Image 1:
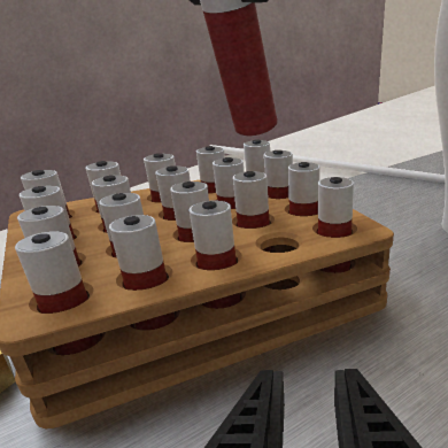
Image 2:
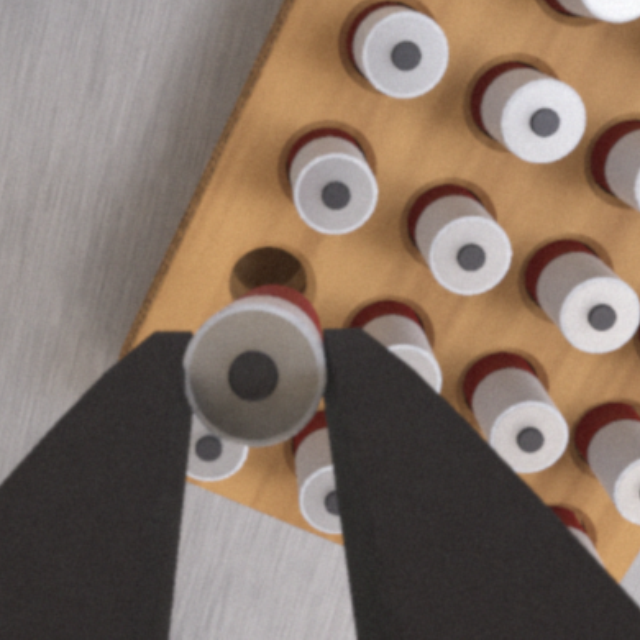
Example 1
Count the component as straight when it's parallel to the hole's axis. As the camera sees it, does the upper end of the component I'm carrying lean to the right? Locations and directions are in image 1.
No

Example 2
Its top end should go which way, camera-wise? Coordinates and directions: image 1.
Away from the camera.

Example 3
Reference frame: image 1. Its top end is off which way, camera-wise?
Toward the camera.

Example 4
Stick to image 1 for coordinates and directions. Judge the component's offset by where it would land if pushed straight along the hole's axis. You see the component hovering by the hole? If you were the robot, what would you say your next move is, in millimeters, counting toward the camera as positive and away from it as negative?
-7 mm

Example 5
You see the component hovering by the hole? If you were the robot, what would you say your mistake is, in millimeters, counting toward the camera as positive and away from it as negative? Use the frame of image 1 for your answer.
+7 mm

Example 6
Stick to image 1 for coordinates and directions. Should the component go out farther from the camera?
Yes

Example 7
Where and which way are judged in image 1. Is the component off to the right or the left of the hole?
It's off to the left.

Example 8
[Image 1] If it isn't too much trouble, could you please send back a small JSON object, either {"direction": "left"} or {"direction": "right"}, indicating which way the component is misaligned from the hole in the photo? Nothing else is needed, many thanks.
{"direction": "left"}

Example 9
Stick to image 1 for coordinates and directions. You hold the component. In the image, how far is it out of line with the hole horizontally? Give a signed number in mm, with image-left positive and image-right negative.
+6 mm
